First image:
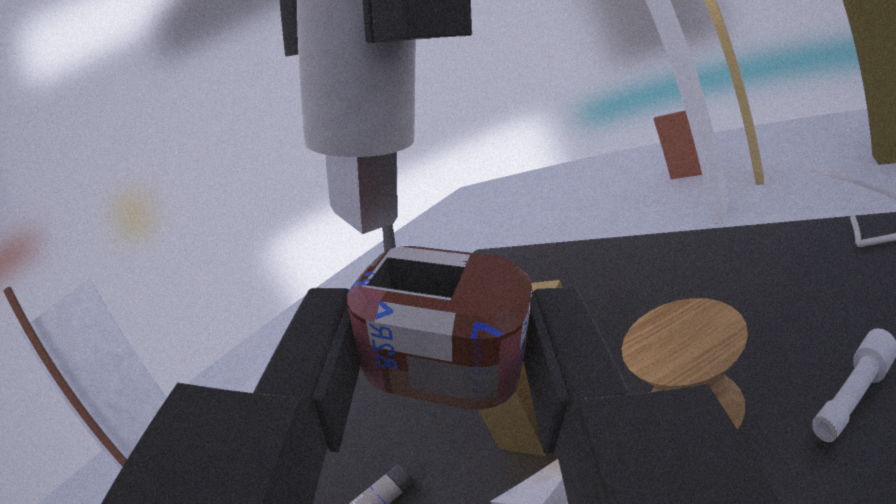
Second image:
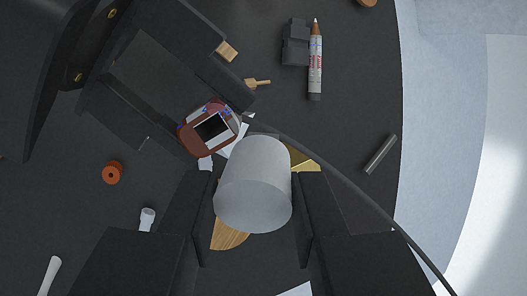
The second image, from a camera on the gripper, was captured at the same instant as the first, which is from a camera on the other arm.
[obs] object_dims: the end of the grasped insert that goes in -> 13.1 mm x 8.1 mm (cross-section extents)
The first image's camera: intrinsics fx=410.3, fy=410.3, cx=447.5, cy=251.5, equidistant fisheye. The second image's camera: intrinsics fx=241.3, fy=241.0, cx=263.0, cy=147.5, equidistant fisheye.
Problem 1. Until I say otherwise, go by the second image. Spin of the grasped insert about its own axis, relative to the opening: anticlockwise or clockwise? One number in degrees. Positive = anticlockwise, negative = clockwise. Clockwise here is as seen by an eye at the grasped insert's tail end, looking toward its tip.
-34
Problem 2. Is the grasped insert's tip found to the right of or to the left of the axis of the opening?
right
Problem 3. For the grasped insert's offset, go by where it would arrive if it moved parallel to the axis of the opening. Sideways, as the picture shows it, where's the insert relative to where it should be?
Too far right
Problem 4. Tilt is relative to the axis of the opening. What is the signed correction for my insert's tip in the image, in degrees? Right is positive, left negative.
-3°
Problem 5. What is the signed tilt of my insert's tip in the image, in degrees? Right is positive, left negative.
3°
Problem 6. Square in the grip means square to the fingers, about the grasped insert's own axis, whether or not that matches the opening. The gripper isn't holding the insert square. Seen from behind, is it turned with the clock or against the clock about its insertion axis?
It's turned with the clock.
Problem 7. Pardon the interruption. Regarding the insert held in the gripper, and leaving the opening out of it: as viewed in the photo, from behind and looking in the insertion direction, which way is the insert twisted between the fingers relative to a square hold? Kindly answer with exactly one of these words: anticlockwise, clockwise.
clockwise
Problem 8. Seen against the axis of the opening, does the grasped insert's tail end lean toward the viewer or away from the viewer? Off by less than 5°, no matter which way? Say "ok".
ok
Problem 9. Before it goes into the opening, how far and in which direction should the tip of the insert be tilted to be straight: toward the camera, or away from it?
3° away from the camera
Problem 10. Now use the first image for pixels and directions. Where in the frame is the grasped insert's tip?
(363, 218)
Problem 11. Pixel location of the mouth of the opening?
(416, 276)
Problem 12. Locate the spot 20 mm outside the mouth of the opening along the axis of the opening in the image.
(407, 149)
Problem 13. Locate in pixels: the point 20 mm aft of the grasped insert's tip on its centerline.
(357, 120)
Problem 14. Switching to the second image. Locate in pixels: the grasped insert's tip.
(263, 140)
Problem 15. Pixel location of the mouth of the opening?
(210, 128)
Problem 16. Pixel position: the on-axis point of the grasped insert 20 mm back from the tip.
(259, 163)
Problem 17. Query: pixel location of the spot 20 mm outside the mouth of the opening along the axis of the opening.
(199, 147)
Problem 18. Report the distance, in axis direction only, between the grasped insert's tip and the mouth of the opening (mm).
0.6
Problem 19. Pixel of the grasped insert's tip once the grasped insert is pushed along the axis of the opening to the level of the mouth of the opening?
(263, 139)
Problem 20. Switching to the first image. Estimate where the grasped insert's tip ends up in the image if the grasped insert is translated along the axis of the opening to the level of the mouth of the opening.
(363, 221)
